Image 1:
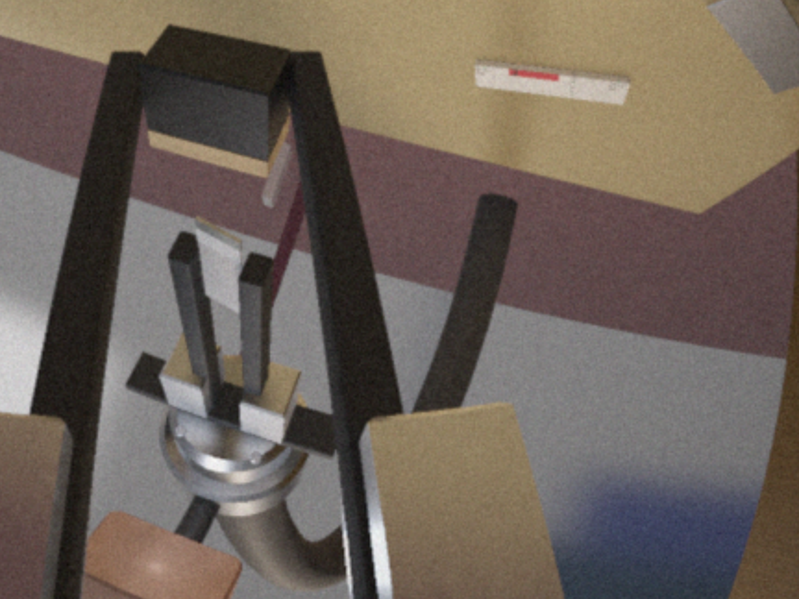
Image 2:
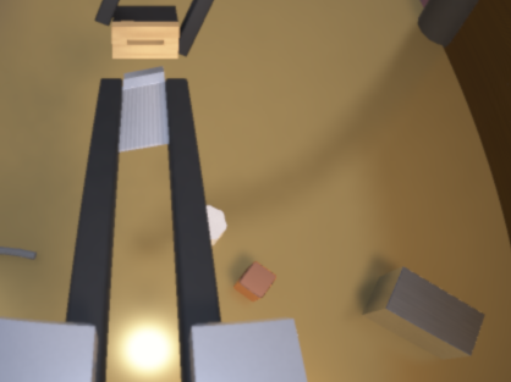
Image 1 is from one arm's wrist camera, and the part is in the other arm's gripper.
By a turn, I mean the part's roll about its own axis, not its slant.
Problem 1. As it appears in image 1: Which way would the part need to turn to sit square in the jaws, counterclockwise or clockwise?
counterclockwise
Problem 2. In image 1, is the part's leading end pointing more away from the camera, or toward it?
toward
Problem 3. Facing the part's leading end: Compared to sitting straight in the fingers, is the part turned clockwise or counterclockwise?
clockwise
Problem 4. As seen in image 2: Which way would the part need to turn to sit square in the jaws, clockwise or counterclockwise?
clockwise
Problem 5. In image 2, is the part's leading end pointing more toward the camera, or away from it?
away
